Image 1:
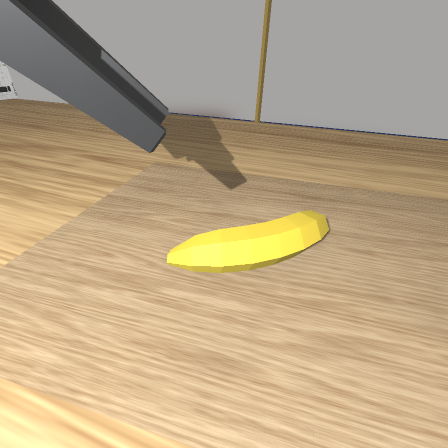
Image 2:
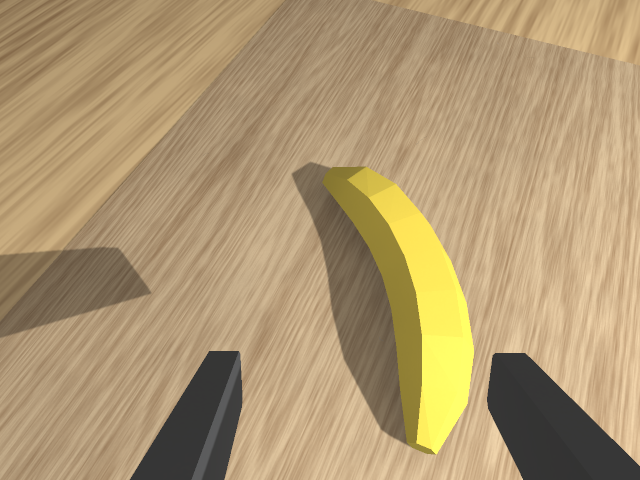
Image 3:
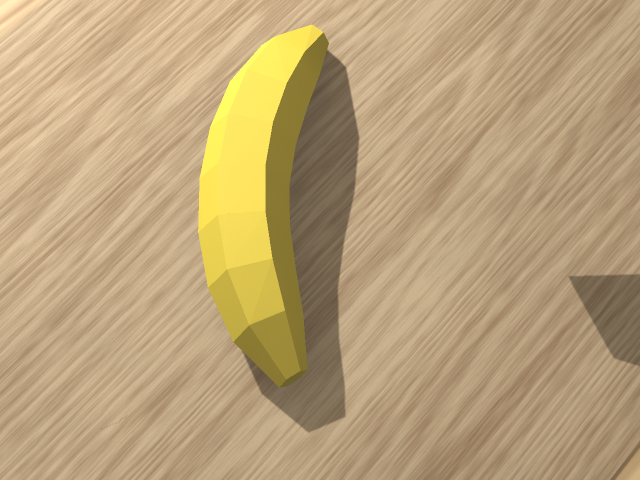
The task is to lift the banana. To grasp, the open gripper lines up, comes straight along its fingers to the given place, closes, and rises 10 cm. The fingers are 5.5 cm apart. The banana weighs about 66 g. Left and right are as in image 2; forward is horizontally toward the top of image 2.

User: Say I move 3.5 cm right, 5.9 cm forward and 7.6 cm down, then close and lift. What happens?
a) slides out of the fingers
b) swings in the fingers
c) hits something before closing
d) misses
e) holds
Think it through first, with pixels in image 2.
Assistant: Open fingertips: (359, 291) and (487, 292)
Their height above the table: 1.1 cm
Way in: clear.
The fingers overlap it by 3.1 cm from their tips.
Width at the pads: 3.3 cm
Once gripped, the pads press on it about 5° from head-on.
Weight: about 66 g
Center of mass: (405, 272)
The pads can hold that.
Answer: e
